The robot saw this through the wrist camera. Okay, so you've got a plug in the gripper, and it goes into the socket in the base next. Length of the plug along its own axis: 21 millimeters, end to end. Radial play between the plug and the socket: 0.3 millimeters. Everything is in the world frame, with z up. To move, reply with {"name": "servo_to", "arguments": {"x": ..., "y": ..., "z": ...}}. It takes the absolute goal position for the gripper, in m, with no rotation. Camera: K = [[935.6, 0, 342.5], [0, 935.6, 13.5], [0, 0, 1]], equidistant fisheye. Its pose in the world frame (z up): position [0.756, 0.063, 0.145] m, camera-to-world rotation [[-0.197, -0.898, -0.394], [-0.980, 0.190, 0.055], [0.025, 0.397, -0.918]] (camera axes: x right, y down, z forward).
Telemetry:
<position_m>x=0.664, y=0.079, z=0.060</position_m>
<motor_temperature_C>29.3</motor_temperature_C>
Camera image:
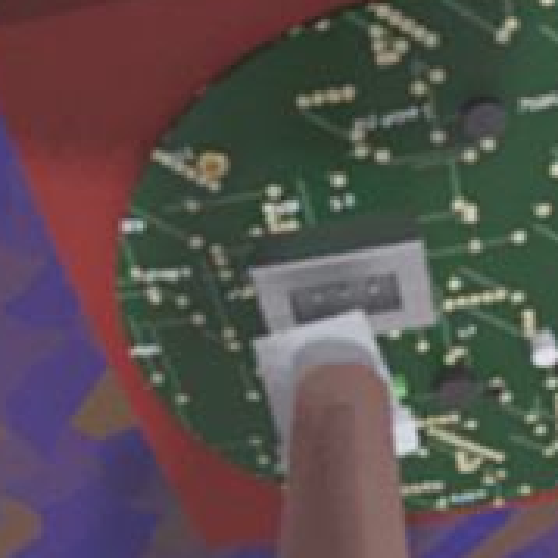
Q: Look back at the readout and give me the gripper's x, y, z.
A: x=0.664, y=0.079, z=0.060
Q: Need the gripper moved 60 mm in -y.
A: {"name": "servo_to", "arguments": {"x": 0.664, "y": 0.019, "z": 0.060}}
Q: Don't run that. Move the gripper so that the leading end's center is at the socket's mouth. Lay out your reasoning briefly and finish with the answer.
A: Now at x=0.664, y=0.079, z=0.060
Move by x=0.000, y=-0.005, z=-0.007
x: 0.664 + 0.000 = 0.664
y: 0.079 - 0.005 = 0.074
z: 0.060 - 0.007 = 0.053
Final answer: {"name": "servo_to", "arguments": {"x": 0.664, "y": 0.074, "z": 0.053}}
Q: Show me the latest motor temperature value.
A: 29.3 C
